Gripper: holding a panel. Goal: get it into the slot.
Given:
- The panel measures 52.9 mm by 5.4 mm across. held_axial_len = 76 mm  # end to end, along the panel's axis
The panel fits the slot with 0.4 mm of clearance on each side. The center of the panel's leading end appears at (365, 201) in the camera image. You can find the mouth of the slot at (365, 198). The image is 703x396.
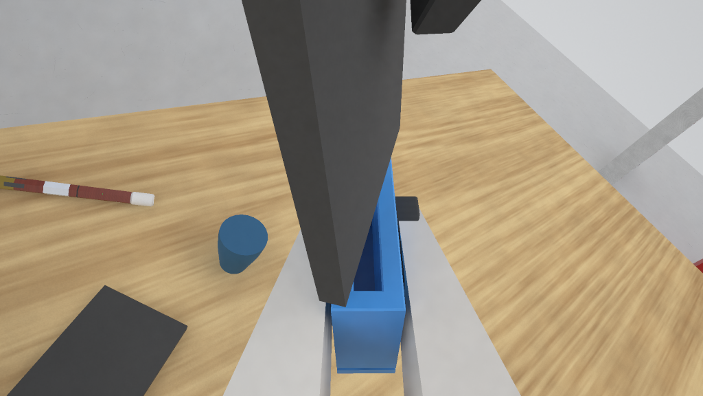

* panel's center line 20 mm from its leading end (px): (363, 137)
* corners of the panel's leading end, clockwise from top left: (380, 125), (399, 128), (345, 307), (319, 301)
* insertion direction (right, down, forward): [0.01, 0.68, 0.73]
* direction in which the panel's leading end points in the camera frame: [0.05, 0.63, 0.78]
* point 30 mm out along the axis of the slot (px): (366, 98)
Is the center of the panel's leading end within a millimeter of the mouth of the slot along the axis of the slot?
no
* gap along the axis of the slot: 7.2 mm
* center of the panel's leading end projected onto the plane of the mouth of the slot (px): (365, 220)
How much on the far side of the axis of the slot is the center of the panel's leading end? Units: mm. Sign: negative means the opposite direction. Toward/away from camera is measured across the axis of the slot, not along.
-7.6
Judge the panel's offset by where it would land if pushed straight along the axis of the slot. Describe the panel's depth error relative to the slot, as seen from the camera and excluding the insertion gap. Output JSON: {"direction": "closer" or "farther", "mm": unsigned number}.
{"direction": "closer", "mm": 7.6}
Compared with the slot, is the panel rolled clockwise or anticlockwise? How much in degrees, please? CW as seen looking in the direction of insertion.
16° clockwise
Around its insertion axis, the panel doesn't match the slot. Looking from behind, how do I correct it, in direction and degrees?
Counter-clockwise by 16°
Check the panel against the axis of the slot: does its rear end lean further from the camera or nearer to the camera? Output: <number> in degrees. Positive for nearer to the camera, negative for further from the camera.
4
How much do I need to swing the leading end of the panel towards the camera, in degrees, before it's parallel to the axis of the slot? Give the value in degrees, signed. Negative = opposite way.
4
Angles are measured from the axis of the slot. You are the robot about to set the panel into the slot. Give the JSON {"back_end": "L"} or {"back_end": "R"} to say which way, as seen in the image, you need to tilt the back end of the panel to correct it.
{"back_end": "R"}
